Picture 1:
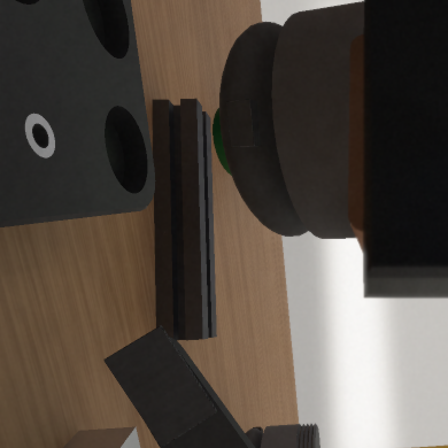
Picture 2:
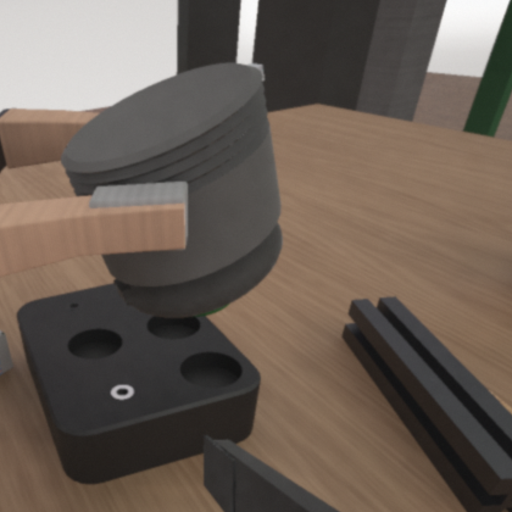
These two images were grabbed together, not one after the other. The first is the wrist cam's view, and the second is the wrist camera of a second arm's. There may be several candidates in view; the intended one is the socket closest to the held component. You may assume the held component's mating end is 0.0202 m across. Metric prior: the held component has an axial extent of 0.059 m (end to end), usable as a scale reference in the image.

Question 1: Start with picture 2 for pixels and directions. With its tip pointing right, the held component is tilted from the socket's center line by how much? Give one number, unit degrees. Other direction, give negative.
16
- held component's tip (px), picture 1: [233, 141]
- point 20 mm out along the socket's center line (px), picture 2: [214, 322]

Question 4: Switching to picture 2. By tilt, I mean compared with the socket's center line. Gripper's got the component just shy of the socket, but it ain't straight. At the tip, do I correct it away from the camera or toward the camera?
Toward
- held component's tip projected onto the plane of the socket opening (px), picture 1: [122, 145]
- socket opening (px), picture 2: [210, 369]

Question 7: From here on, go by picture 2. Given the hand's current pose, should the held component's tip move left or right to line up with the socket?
right

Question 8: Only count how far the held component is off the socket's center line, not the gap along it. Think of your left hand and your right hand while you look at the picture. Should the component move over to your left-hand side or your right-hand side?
It should move over to the right-hand side.
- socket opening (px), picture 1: [128, 151]
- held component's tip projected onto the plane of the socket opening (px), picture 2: [203, 368]
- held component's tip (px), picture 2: [207, 297]

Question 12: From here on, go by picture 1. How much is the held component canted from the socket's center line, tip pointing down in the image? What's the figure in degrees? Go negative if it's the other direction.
2

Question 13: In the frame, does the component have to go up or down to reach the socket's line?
It has to go down in the frame.

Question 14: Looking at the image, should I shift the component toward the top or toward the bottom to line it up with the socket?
Shift it toward the bottom of the image.
